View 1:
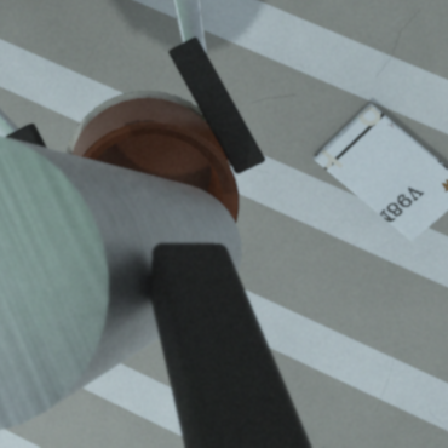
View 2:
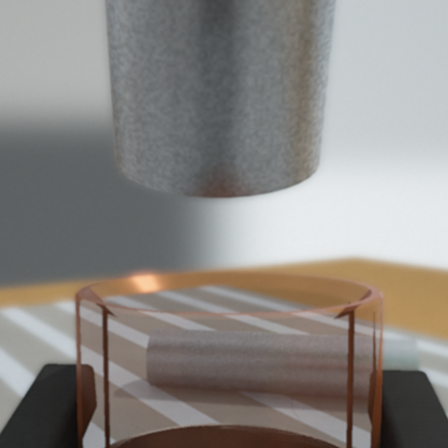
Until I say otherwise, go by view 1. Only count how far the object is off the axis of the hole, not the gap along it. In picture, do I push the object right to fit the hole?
No
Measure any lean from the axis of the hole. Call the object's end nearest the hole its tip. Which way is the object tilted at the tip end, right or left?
Right
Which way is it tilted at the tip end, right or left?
right
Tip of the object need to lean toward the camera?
Yes
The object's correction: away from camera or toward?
Toward the camera.
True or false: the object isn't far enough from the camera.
False
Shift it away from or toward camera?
Toward
